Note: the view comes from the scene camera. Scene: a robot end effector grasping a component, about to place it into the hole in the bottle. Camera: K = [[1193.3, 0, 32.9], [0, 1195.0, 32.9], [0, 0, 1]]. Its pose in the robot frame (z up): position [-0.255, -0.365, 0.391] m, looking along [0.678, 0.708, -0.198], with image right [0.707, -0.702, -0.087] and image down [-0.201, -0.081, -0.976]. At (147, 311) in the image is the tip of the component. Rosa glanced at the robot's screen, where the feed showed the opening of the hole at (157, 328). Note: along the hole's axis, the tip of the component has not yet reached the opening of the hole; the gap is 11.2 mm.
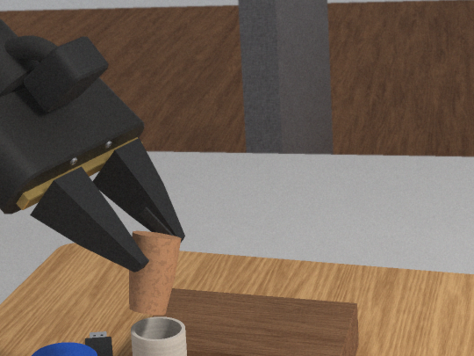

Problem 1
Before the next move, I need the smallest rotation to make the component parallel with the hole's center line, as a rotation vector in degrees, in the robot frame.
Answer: [1, -19, 0]
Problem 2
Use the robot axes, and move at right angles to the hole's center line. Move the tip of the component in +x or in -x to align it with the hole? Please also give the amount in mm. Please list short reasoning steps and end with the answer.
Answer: Move right ≈ 5.2 mm, along [0.66, -0.75, 0.00]
Move away from the camera ≈ 0.5 mm, along [0.75, 0.66, 0.00]
x: 5.2 × 0.66 + 0.5 × 0.75 = 3.8 mm
Final answer: +x, 3.8 mm
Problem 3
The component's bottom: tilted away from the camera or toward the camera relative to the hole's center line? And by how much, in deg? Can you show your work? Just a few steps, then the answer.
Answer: If it were straight, the component would be seen about 65° from end-on
It's seen about 80° from end-on
Its top leans 80 - 65 = 15° away from the camera, so its bottom points toward the camera
Final answer: Toward, 15°
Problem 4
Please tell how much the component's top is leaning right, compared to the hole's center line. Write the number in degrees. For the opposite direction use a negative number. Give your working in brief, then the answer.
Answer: Bottom at (147, 311)
30 mm back along its center line: (153, 257)
If it were straight, that would be at (143, 260)
The difference has a component of 10.5 px right
At about 1.79 px/mm, that's 10.5 / 1.79 = 5.9 mm
Its top leans asin(5.9 / 30) = 11° that way, so its bottom points left
Final answer: 11
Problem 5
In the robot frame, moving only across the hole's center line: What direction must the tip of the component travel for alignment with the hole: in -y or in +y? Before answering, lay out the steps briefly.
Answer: Move right ≈ 5.2 mm, along [0.66, -0.75, 0.00]
Move away from the camera ≈ 0.5 mm, along [0.75, 0.66, 0.00]
y: 5.2 × -0.75 + 0.5 × 0.66 = -3.6 mm
Final answer: -y
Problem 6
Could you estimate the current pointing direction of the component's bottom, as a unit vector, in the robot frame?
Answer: [-0.32, -0.02, -0.95]
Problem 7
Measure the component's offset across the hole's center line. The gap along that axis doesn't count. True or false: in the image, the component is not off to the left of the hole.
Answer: False
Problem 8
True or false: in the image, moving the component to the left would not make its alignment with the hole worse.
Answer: False
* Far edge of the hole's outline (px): (157, 318)
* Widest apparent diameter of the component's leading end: 36 px
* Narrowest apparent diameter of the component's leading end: 6 px
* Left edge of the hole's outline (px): (134, 329)
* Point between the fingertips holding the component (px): (161, 254)
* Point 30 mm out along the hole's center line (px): (154, 278)
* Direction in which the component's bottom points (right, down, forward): [-0.13, 0.99, -0.05]
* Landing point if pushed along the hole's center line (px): (148, 329)
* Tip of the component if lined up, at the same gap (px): (156, 310)
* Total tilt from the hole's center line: 19°
